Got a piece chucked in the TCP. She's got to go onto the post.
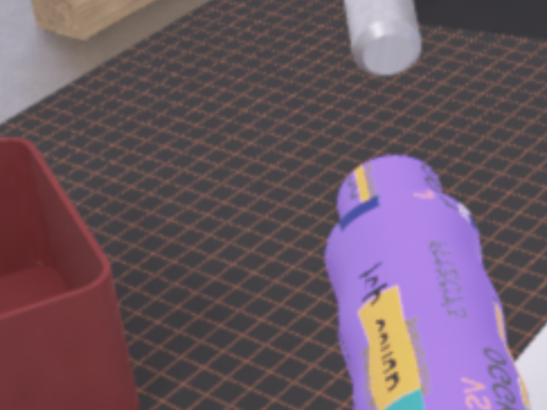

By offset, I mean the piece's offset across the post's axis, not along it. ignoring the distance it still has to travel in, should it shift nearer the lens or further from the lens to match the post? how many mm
nearer the lens, 2.4 mm

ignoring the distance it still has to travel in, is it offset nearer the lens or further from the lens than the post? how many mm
further from the lens, 2.4 mm

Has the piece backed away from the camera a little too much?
Yes

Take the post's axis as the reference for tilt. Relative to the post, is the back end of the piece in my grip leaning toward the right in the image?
Yes

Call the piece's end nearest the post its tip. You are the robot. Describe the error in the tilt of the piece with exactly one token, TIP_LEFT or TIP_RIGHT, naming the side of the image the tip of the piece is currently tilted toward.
TIP_LEFT

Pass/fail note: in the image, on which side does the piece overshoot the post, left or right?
Left

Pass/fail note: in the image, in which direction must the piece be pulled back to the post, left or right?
Right

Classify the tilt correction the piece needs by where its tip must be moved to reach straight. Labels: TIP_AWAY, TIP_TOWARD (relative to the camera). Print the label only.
TIP_TOWARD
